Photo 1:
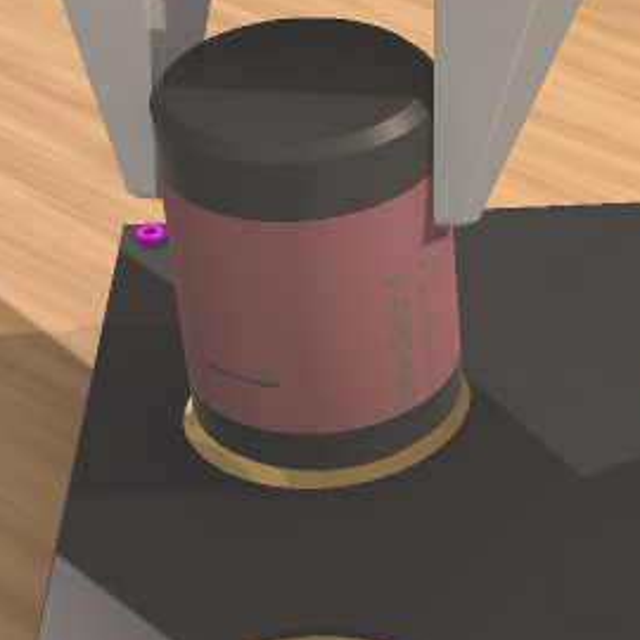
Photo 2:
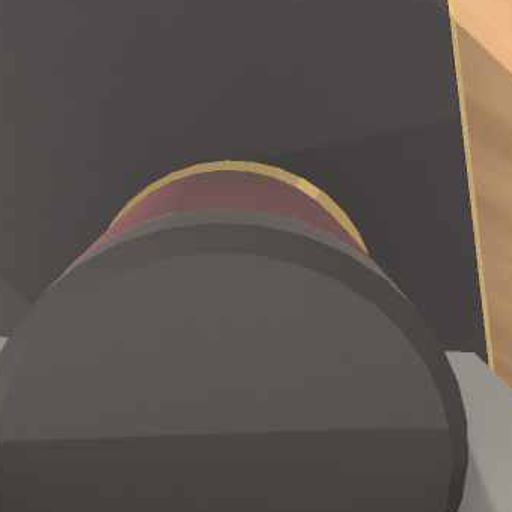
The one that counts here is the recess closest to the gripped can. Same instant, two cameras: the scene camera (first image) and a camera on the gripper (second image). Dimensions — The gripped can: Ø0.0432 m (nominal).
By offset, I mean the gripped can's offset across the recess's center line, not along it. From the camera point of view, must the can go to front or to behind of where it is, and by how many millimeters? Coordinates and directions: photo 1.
To behind, 0.6 mm
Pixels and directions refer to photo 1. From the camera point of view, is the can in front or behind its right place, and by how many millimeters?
In front, 0.6 mm
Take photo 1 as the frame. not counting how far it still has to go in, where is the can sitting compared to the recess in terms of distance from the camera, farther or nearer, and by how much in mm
nearer, 0.6 mm
